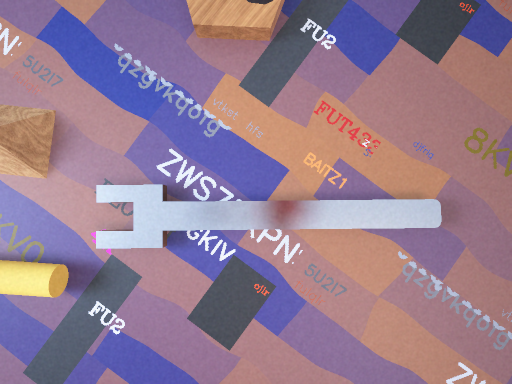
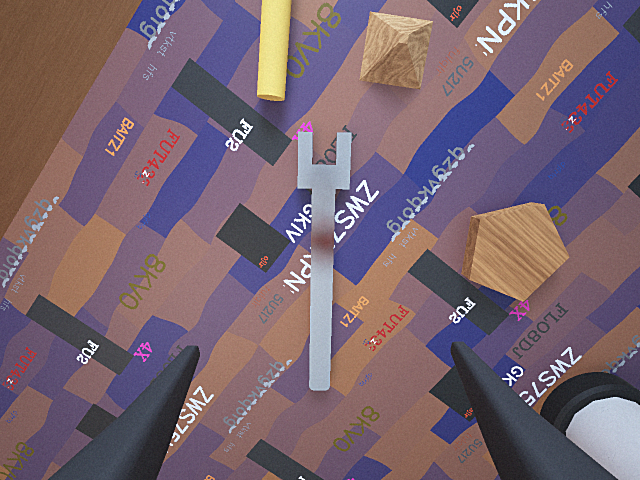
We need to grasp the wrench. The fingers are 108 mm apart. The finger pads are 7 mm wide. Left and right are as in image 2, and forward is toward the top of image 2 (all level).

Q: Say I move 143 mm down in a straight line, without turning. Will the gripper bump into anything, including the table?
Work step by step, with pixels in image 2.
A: Path of the gripper's tip: (324, 348) to (323, 259)
Height above the table: 133 mm to -10 mm
After 134 mm, a finger hits the table at (389, 264).
Answer: Yes
